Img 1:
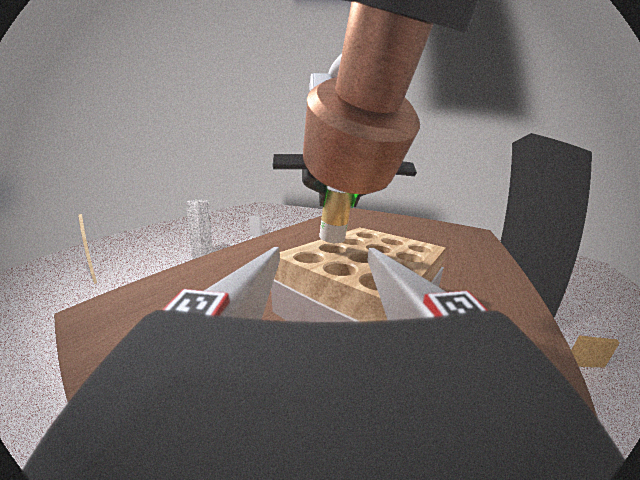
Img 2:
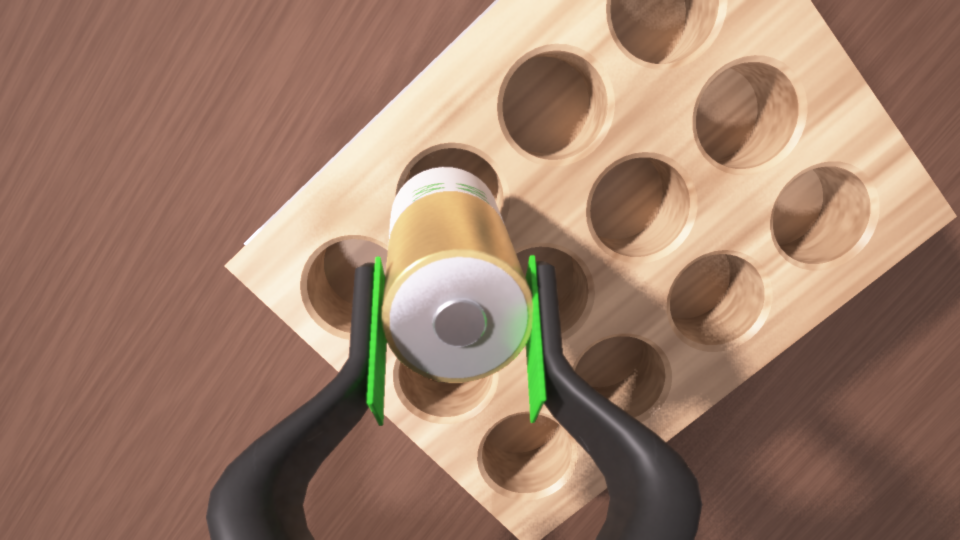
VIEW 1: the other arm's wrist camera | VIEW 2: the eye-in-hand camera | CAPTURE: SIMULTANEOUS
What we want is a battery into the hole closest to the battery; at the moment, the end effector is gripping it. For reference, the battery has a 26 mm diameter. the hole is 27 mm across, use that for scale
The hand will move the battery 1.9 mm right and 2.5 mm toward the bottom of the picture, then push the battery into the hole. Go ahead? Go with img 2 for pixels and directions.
Not yet. That move goes the wrong way. Swing the battery's rear end 3° left and 9° toward the top of the picture, pivoting on its tip. Shift the battery 1.9 mm right and 2.5 mm toward the top of the picture. Then slide it straight in.
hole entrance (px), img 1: (333, 248)
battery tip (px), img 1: (332, 237)
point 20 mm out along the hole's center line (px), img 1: (334, 229)
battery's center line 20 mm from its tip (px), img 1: (335, 219)
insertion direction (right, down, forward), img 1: [-0.03, 0.95, 0.30]
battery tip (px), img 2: (445, 218)
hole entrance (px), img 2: (452, 200)
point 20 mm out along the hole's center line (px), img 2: (452, 214)
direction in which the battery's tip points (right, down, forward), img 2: [-0.10, -0.42, 0.90]
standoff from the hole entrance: 11.9 mm
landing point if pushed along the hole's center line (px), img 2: (445, 210)
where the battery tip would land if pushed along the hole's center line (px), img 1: (331, 248)
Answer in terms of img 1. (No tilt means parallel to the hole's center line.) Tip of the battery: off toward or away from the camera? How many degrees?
Away, 9°
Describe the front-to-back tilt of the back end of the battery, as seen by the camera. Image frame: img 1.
Leaning toward the camera
